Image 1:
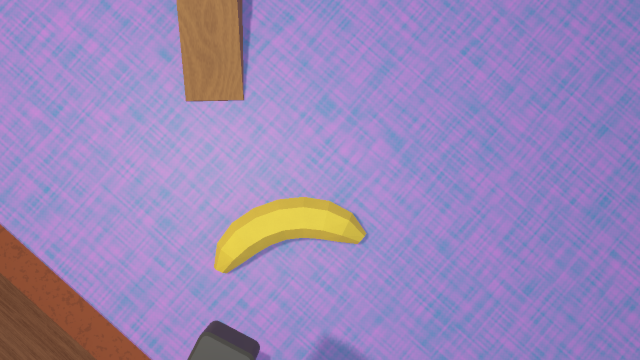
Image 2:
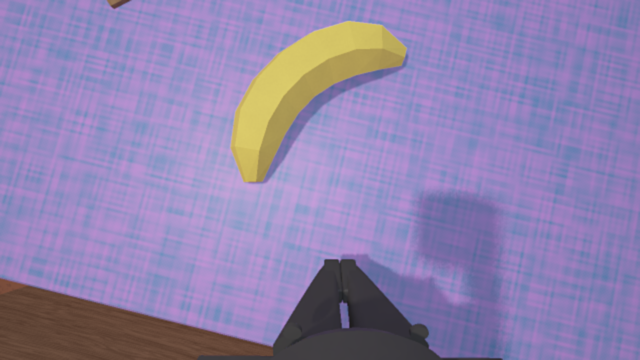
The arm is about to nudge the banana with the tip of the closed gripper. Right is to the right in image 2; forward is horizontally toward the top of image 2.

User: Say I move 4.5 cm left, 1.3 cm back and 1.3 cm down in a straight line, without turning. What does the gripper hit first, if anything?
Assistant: Nothing
